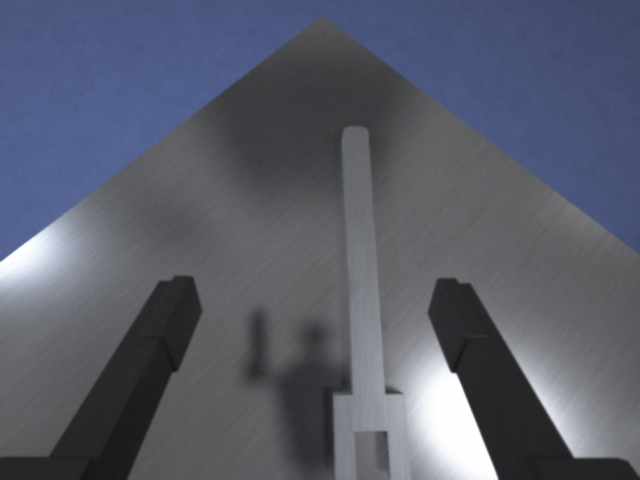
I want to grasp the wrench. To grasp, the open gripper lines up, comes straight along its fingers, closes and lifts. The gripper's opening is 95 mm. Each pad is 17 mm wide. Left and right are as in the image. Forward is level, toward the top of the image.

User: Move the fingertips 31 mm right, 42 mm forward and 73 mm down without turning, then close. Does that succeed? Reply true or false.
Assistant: true

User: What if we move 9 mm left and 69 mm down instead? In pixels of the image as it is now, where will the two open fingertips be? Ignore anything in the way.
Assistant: (224, 306) and (378, 308)

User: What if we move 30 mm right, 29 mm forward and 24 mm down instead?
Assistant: (280, 241) and (467, 243)

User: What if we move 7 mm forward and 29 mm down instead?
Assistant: (220, 287) and (409, 288)

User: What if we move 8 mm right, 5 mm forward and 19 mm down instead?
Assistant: (232, 287) and (434, 288)

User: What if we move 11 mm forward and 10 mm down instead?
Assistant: (209, 272) and (421, 273)

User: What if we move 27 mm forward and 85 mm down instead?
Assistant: (246, 269) and (384, 270)

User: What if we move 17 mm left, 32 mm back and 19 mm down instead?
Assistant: (166, 373) and (384, 374)

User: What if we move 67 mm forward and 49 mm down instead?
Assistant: (238, 193) and (392, 195)
